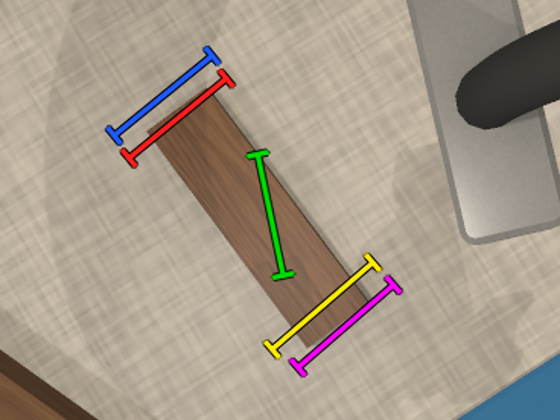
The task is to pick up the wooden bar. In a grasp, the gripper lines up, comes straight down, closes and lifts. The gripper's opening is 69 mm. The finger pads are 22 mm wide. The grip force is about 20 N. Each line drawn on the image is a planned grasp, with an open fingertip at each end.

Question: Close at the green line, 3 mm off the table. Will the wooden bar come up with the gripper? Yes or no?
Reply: No
